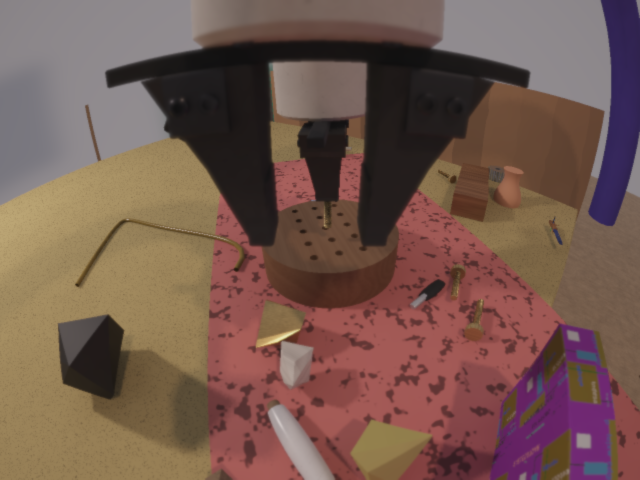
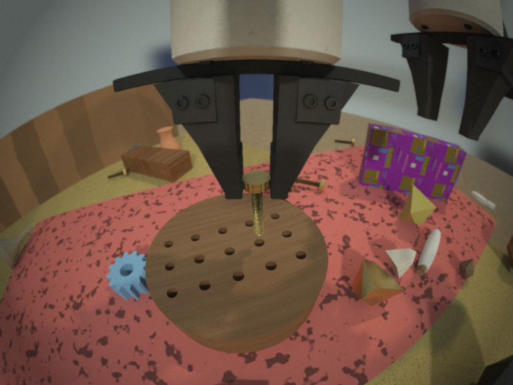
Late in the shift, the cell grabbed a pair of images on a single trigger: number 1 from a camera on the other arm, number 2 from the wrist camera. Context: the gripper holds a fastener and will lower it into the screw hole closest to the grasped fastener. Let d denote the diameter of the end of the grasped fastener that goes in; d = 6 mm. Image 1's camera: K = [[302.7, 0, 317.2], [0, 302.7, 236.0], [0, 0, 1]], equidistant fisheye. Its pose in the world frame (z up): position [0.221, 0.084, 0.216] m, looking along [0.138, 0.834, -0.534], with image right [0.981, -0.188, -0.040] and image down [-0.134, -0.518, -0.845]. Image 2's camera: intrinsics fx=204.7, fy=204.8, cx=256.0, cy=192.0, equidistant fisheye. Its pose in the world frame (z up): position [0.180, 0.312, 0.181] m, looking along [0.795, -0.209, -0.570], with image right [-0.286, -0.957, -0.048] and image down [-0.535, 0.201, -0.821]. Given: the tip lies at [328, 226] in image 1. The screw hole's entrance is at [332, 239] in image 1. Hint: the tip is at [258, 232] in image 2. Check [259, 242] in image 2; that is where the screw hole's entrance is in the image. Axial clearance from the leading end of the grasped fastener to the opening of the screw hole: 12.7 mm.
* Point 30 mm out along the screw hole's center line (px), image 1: [331, 207]
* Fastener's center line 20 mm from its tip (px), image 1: [327, 204]
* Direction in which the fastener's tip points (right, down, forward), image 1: [0.04, 0.84, 0.54]
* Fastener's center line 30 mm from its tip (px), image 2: [256, 191]
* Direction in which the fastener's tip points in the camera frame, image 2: [0.04, 0.82, 0.57]
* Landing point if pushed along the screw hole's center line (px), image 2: [259, 246]
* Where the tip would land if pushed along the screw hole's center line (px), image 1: [328, 239]

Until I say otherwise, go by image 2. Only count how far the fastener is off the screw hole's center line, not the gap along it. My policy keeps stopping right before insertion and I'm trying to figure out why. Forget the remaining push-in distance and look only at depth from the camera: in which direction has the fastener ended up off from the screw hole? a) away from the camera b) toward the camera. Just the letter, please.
b

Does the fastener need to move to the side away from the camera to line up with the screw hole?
Yes

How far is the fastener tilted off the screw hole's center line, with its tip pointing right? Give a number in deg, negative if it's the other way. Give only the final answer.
0

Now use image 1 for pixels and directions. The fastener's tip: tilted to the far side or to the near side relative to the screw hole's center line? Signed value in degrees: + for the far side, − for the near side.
0
